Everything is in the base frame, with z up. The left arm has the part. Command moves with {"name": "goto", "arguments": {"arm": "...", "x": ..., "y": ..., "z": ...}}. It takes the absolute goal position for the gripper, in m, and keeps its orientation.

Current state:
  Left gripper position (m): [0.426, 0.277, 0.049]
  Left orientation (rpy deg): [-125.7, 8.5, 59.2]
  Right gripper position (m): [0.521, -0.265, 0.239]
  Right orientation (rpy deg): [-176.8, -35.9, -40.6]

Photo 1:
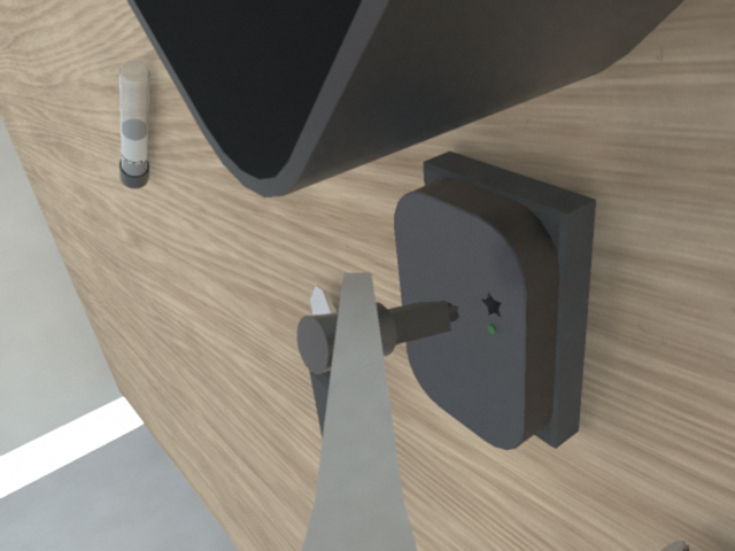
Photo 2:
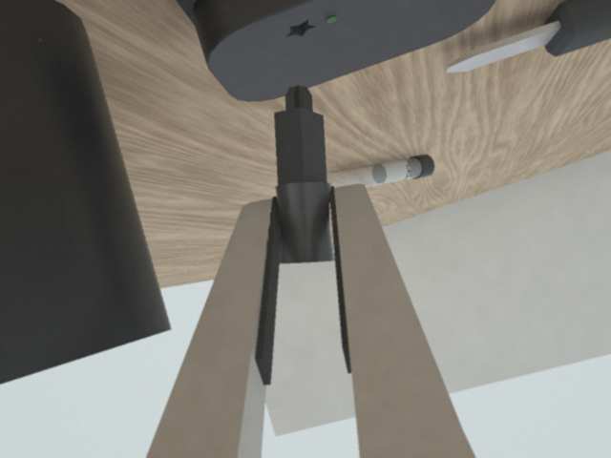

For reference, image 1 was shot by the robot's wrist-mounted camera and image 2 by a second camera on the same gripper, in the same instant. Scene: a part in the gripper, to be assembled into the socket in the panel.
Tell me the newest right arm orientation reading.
[-176.8, -35.9, -40.6]

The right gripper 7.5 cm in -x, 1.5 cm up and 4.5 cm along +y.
{"name": "goto", "arguments": {"arm": "right", "x": 0.446, "y": -0.220, "z": 0.254}}
